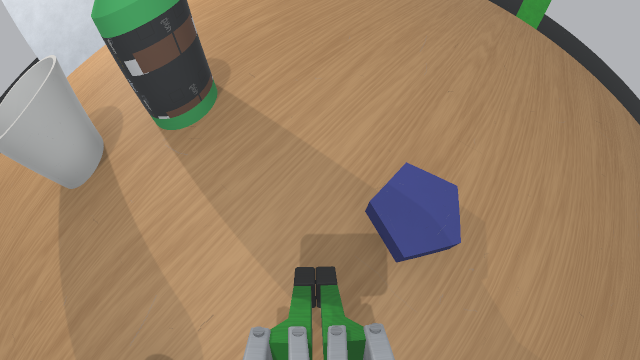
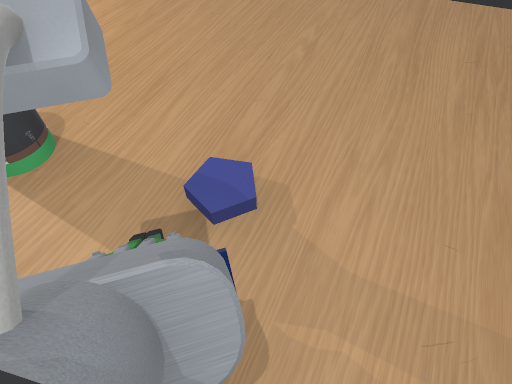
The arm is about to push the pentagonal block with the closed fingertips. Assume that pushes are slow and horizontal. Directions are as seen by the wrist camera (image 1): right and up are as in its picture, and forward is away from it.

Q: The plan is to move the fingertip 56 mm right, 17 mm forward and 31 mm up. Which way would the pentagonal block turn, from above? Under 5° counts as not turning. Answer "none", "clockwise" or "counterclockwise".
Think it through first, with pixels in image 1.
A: The push goes from (315, 279) to (409, 217).
In image 1, it goes mostly right.
The center of mass is at (417, 213).
The push's line passes through the center of mass.
Pushing right, through the center of mass, slides it with almost no turn.
Answer: none
